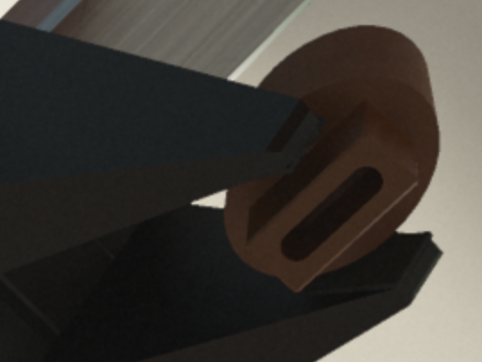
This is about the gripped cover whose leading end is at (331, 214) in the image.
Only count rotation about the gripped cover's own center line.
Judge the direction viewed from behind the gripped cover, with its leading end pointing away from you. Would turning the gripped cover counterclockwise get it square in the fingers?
yes

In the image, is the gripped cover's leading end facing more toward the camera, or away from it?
toward

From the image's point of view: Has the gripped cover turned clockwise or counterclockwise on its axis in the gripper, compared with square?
counterclockwise

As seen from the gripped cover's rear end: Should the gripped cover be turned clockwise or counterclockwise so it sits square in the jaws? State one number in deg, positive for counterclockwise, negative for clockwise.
+6
